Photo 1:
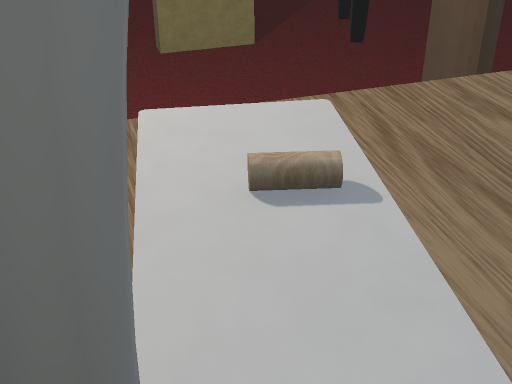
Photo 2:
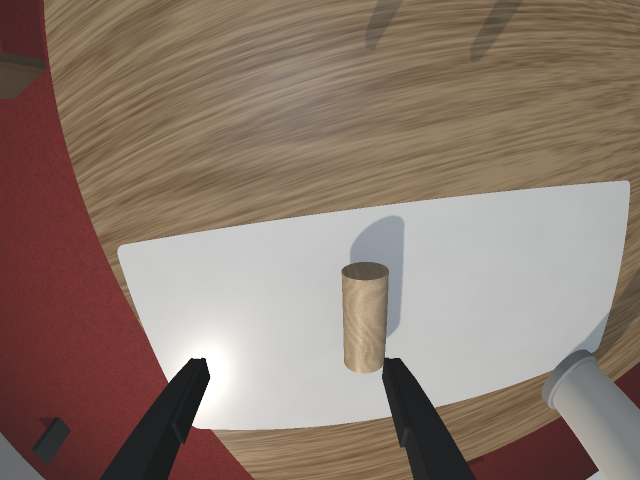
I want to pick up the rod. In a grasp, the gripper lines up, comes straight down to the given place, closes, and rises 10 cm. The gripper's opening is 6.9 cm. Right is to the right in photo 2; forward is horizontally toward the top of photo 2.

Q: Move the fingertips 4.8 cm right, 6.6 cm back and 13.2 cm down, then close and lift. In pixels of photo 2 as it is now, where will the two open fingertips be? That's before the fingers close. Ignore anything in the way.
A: (321, 329) and (400, 325)

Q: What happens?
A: It's held firmly, and lifts cleanly.
